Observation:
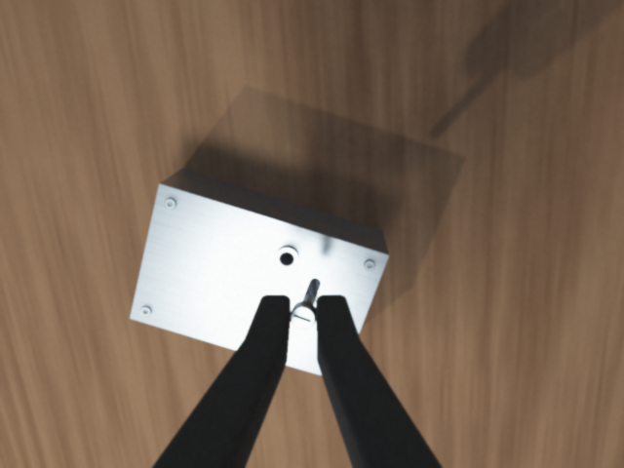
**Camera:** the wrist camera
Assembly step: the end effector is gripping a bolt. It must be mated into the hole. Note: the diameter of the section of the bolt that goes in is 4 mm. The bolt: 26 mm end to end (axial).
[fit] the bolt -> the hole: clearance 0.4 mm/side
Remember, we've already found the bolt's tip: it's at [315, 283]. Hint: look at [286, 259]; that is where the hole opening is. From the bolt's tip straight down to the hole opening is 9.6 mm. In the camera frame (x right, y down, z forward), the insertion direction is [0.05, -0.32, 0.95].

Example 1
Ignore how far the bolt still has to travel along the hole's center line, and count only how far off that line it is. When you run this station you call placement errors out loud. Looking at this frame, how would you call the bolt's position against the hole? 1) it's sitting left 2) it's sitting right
2
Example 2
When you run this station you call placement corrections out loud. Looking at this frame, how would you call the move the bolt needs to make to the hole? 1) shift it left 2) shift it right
1
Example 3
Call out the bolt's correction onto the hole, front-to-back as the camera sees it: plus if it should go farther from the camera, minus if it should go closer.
-2.8 mm
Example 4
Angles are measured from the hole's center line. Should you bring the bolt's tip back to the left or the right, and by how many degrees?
The left, 6°
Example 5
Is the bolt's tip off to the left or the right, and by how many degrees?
The right, 6°
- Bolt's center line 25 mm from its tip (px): [303, 317]
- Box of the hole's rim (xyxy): [280, 252, 293, 265]
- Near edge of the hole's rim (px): [287, 252]
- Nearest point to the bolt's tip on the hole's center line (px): [284, 269]
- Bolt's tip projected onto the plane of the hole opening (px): [316, 272]
